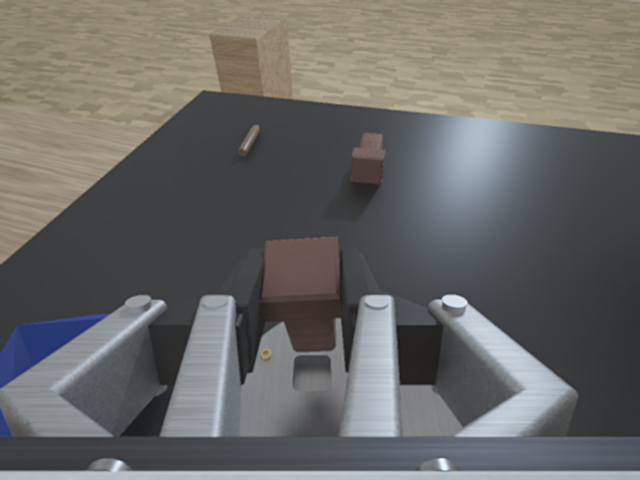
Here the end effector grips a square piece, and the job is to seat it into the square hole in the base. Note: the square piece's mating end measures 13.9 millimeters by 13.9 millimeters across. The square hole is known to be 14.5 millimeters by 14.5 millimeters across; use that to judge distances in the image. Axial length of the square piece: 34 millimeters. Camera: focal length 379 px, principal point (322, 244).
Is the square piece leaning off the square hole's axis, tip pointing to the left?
No

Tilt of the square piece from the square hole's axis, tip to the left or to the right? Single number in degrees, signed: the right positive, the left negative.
4

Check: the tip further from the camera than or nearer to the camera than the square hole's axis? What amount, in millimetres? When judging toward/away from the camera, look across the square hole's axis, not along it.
Nearer, 2 mm

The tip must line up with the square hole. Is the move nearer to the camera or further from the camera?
Further

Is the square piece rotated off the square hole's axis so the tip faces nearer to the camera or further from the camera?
Further

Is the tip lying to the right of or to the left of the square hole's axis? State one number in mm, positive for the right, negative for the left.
2

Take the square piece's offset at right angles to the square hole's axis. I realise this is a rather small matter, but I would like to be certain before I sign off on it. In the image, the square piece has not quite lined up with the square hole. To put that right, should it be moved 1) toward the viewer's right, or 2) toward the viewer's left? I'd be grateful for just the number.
2
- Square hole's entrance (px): (312, 372)
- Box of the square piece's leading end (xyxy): [291, 311, 336, 353]
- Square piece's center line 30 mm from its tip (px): (302, 275)
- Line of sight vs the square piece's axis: 28 degrees
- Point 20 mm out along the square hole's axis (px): (309, 345)
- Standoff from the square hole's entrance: 31 mm
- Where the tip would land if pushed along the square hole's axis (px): (317, 376)
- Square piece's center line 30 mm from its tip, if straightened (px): (310, 269)
